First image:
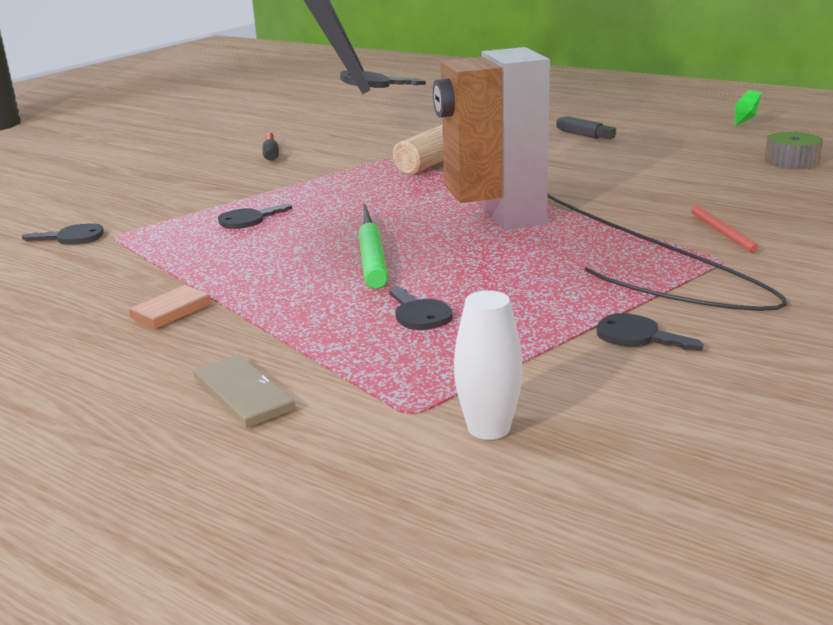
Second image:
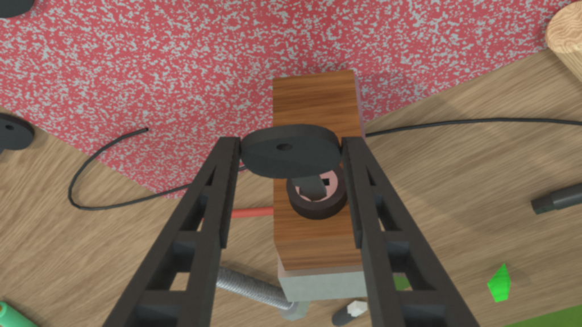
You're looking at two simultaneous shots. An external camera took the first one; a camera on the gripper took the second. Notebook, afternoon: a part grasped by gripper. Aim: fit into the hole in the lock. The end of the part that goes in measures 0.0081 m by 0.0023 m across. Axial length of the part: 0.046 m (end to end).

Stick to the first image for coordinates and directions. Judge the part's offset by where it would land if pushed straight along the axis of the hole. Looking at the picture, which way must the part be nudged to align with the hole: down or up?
Down
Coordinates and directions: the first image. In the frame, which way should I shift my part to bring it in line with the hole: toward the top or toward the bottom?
bottom
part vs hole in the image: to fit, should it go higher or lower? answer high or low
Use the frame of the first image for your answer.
low
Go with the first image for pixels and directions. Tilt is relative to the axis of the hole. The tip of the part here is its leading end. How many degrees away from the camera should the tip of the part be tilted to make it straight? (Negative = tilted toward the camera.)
-8°
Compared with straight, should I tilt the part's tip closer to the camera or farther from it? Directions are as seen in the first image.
Closer to the camera.
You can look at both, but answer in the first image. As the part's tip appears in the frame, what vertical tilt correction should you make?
Tip tilted up
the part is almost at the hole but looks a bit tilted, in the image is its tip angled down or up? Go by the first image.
its tip is angled down.
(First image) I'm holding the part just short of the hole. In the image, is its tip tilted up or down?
Down
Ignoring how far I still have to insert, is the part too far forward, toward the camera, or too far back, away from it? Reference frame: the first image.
It's too far forward.
